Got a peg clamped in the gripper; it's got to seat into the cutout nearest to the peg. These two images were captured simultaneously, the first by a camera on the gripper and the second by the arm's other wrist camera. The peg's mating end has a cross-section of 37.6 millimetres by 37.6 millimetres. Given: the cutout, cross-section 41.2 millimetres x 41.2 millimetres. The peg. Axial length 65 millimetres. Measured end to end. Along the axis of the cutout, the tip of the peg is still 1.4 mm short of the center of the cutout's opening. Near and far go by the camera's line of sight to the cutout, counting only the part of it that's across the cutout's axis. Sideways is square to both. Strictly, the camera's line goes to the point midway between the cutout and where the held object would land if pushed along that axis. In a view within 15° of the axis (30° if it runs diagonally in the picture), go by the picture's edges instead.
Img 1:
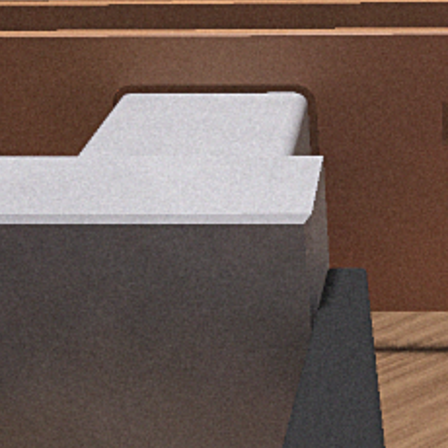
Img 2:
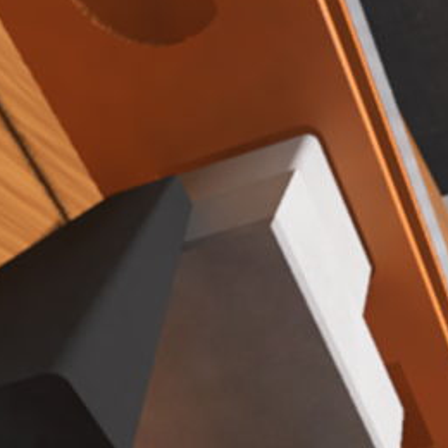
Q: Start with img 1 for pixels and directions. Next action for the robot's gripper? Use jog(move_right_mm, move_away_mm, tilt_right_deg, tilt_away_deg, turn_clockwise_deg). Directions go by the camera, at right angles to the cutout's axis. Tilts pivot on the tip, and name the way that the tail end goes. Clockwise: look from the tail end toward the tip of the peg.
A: jog(0.1, 0.6, 0, 0, 0)

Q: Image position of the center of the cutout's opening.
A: (223,178)

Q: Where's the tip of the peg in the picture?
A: (222,178)

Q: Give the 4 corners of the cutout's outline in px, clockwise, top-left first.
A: (109,85), (315,84), (325,261), (141,261)

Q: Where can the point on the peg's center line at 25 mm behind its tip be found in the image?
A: (198,238)

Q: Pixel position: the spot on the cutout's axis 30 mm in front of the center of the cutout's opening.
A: (193,250)

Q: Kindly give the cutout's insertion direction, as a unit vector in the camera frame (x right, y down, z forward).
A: [0.02, -0.51, 0.86]

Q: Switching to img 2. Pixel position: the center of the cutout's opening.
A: (269,226)

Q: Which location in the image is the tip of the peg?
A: (270,229)

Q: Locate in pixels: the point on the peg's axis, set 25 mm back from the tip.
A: (246,281)

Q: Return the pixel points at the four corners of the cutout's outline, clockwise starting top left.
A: (149,173), (316,119), (380,276), (228,319)

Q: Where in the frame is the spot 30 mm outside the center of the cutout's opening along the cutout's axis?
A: (240,290)

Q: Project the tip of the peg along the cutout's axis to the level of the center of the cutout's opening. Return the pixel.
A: (271,226)

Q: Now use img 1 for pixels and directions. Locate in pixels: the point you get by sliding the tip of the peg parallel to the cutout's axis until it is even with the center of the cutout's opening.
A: (223,175)
